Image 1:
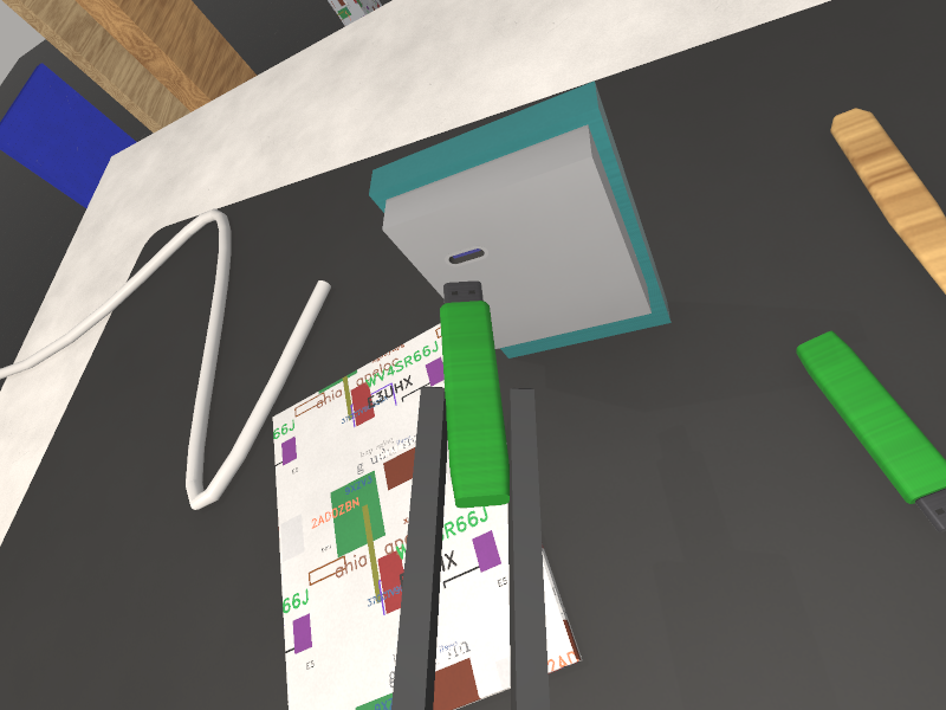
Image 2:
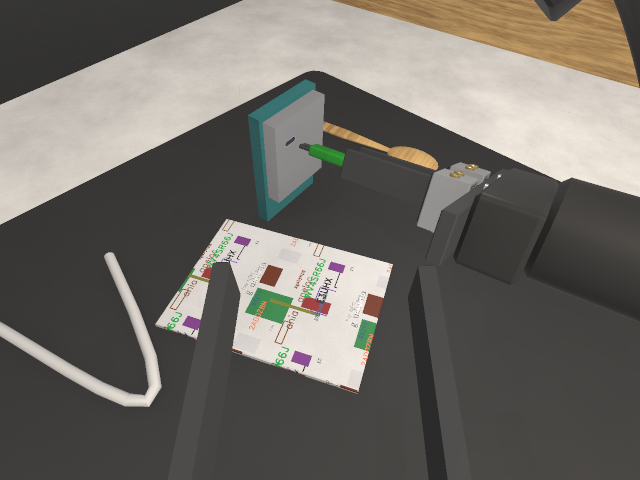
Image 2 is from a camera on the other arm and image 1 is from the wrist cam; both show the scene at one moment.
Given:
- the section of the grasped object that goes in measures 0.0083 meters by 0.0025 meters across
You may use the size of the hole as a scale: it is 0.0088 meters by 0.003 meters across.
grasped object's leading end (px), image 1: [462, 284]
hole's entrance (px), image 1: [466, 256]
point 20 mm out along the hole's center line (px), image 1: [463, 330]
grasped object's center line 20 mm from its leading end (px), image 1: [469, 362]
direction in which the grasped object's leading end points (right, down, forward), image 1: [-0.08, -0.83, 0.55]
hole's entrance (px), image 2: [290, 141]
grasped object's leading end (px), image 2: [302, 145]
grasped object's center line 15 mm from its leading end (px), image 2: [325, 153]
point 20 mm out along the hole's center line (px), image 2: [317, 154]
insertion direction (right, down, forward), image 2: [-0.81, -0.46, 0.37]
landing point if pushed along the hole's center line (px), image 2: [290, 139]
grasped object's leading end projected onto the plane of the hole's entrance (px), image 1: [463, 252]

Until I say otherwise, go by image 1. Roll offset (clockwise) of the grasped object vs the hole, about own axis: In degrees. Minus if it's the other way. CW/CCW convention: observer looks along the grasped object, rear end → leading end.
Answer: 26

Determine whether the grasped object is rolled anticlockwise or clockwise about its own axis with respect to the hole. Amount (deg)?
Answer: 26° clockwise

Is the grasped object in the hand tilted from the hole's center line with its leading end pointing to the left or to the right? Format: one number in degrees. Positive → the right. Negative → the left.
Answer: -6

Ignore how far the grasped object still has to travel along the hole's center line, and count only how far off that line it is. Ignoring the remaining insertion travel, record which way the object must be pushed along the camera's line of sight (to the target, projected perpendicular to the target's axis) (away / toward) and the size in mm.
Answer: Away, 1 mm

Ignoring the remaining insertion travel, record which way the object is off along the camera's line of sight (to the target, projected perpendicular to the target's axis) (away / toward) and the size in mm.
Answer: Toward, 1 mm

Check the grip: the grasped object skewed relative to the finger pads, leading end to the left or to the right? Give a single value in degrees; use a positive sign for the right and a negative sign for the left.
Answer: -6

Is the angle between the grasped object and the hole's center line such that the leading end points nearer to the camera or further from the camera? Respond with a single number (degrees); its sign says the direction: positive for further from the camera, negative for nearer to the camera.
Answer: 4

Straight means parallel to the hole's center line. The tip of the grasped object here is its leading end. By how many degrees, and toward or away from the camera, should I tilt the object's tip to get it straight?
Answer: 4 degrees, toward the camera.

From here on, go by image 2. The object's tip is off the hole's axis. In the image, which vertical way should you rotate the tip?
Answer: Up

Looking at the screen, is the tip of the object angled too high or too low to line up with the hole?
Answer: Too low

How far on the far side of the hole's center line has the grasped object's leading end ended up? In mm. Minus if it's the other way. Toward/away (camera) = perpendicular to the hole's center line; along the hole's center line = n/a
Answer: -1
